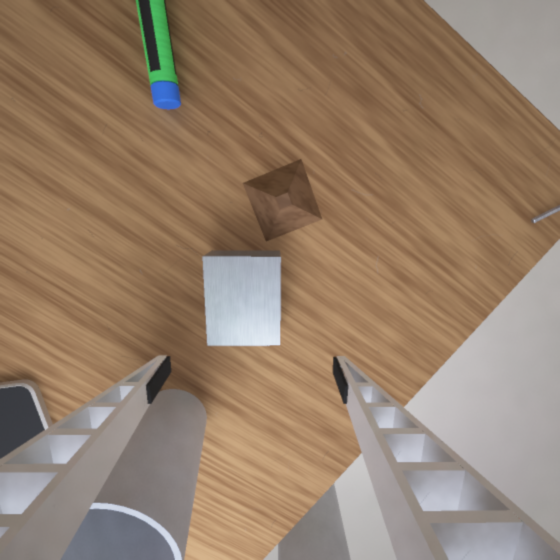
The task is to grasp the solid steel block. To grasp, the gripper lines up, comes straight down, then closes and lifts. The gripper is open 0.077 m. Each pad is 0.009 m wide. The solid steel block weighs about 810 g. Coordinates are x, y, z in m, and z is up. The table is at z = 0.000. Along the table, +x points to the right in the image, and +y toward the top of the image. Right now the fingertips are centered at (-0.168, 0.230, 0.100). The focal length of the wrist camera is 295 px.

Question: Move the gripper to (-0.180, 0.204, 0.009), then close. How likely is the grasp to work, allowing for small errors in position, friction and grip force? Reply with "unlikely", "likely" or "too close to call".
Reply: too close to call

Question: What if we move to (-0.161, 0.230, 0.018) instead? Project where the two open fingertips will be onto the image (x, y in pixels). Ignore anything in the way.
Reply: (219, 307) and (322, 307)

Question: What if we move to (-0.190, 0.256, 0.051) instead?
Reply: (159, 284) and (284, 285)

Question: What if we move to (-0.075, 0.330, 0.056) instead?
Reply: (355, 154) and (494, 157)

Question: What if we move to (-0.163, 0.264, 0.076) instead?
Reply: (191, 281) and (336, 283)

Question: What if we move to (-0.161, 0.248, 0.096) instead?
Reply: (185, 324) and (346, 324)

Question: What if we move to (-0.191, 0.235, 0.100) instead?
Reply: (121, 354) and (285, 354)

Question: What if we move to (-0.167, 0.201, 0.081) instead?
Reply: (190, 392) and (326, 392)
